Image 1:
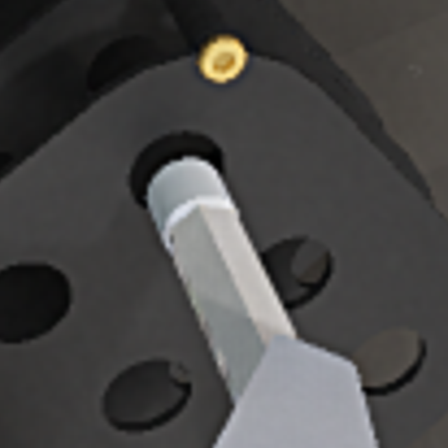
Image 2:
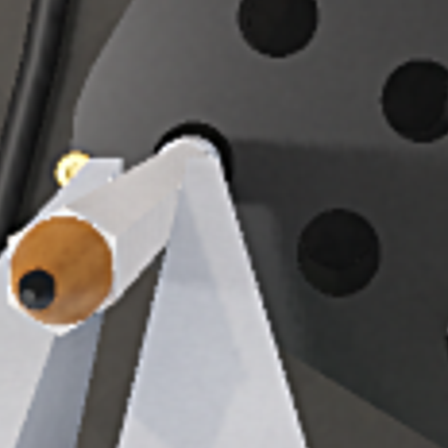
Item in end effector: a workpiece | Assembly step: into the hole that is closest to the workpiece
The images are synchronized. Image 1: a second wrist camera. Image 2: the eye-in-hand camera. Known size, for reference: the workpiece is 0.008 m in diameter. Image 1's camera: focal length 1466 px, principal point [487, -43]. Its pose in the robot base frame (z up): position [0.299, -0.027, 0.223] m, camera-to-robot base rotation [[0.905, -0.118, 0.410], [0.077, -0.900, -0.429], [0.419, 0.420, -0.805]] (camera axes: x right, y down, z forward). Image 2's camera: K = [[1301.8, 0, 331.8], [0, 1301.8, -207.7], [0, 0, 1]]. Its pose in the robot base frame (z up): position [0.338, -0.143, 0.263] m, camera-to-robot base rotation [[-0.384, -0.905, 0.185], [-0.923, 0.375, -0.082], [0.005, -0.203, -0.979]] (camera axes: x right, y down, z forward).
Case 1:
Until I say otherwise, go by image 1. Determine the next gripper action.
It's lined up and straight, so slide it straight in.
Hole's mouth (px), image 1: [177, 173]
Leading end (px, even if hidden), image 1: [181, 185]
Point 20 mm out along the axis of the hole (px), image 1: [227, 280]
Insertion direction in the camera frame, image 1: [-0.42, -0.42, 0.80]
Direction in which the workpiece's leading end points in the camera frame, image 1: [-0.42, -0.42, 0.80]
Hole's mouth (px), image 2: [192, 164]
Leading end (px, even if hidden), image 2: [190, 168]
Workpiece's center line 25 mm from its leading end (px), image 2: [168, 186]
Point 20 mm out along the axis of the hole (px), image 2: [175, 177]
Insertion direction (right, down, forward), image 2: [-0.01, 0.20, 0.98]
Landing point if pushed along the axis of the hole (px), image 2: [193, 166]
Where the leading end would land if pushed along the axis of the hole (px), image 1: [175, 173]
